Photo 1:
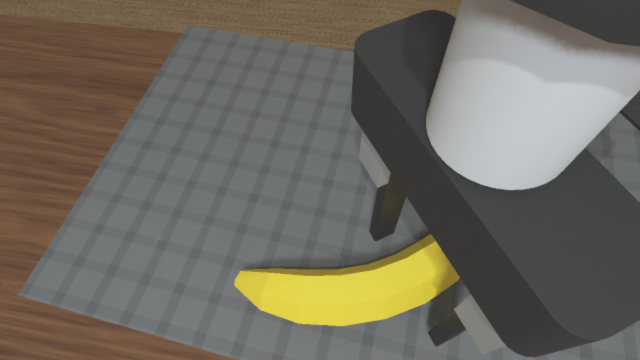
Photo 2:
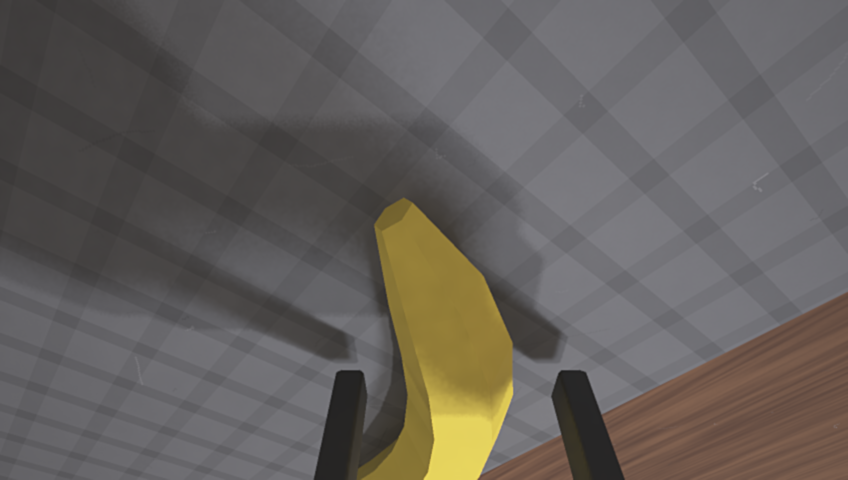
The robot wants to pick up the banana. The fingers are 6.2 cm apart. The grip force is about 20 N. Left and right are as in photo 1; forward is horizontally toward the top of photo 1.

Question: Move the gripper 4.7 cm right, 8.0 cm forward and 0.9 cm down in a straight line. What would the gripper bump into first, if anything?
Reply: The banana
